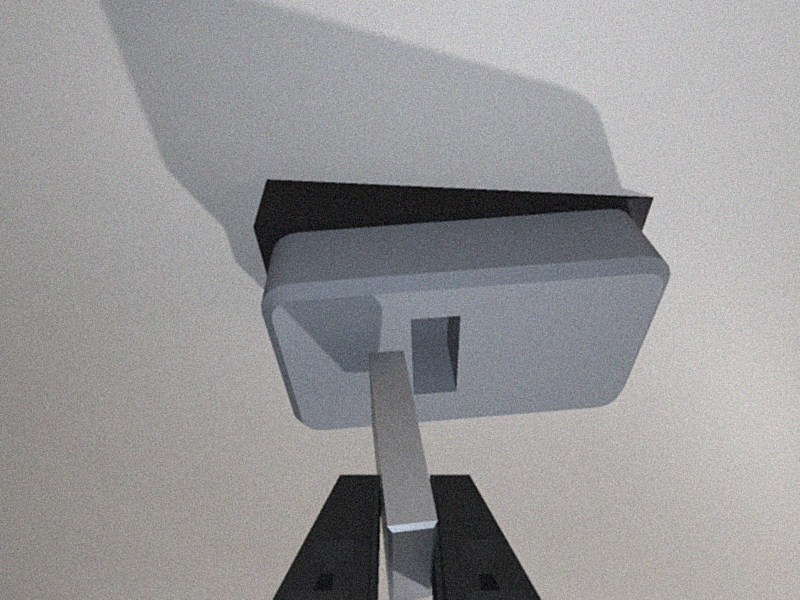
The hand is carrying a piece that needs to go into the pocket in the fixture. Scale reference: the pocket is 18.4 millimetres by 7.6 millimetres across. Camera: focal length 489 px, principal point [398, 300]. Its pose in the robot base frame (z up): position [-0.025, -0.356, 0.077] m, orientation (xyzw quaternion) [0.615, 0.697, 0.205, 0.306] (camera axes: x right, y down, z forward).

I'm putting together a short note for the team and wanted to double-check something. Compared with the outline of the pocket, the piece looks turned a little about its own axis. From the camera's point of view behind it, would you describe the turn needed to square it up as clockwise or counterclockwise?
Counterclockwise

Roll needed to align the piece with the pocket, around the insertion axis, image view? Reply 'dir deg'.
ccw 3.1

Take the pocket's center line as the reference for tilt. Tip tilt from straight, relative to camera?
6.5° away from the camera.

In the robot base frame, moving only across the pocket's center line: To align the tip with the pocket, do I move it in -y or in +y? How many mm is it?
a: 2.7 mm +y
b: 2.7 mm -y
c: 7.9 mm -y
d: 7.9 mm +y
d

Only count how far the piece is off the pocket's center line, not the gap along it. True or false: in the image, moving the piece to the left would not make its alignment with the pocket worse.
False

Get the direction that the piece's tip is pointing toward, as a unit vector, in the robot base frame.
[0.15, -0.28, -0.95]

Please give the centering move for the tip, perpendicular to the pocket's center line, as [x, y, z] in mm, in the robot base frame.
[-1.4, 7.9, -2.0]

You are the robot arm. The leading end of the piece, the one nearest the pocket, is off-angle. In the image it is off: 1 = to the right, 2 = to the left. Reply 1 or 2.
2

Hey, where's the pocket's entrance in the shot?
[435, 358]

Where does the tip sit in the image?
[386, 388]

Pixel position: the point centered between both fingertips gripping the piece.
[404, 491]

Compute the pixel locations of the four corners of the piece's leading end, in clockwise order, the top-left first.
[371, 353], [400, 350], [400, 420], [374, 422]

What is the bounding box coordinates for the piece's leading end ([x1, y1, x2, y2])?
[371, 350, 400, 422]

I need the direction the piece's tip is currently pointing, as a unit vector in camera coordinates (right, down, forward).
[-0.12, -0.57, 0.82]

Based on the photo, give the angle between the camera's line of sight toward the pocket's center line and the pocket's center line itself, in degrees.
49.0

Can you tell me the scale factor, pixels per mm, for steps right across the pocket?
6.1

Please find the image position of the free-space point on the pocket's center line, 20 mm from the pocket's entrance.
[453, 471]

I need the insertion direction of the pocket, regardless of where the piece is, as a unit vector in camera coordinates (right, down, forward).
[-0.07, -0.66, 0.75]

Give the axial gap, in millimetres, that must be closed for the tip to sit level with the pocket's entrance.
4.9 mm

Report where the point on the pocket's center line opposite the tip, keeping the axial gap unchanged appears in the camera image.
[439, 381]
